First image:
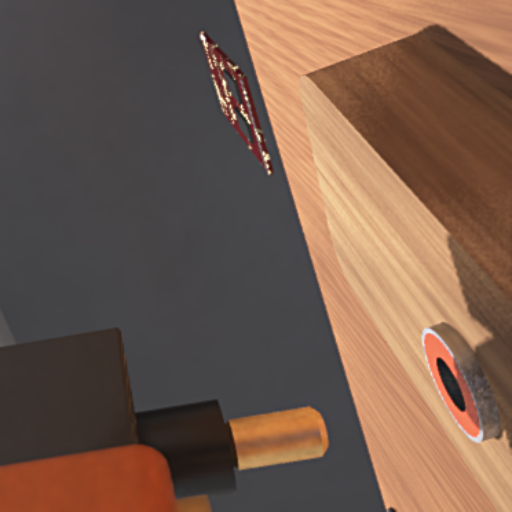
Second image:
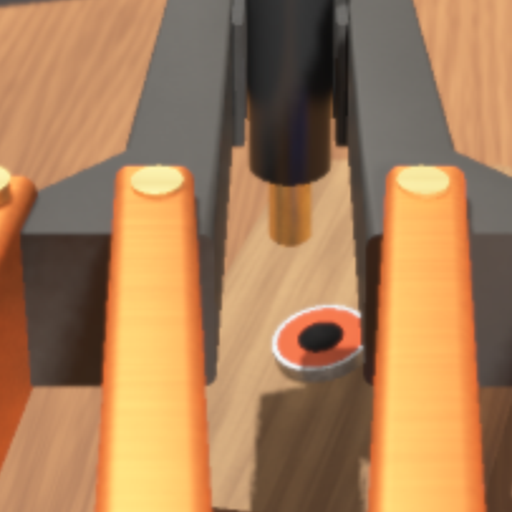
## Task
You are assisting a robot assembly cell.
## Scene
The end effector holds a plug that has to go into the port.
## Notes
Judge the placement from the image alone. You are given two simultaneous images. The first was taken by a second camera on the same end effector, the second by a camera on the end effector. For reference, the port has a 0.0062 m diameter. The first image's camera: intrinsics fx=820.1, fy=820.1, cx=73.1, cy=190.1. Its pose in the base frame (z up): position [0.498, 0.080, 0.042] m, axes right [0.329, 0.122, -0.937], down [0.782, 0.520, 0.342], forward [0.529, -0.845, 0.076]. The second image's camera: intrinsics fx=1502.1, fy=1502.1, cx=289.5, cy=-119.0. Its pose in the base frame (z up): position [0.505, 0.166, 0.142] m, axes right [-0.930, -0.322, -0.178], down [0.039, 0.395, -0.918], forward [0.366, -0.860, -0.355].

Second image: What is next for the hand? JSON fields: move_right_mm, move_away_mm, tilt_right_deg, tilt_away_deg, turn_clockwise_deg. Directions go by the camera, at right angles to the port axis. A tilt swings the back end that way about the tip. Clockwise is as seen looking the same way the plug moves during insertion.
{"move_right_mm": 1.2, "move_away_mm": -1.7, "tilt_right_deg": -10, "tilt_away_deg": 1, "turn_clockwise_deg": 0}
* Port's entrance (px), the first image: [450, 384]
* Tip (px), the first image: [322, 430]
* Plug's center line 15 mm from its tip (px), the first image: [190, 451]
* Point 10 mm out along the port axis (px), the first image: [362, 413]
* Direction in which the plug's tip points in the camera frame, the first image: [0.98, -0.17, -0.04]
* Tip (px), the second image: [290, 238]
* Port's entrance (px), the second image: [320, 336]
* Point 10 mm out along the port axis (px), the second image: [307, 273]
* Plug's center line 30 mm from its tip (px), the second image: [290, 26]
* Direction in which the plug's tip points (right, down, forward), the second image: [0.00, 0.94, 0.35]
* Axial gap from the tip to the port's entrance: 14.5 mm
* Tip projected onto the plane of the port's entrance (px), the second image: [309, 330]
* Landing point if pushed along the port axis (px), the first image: [447, 388]
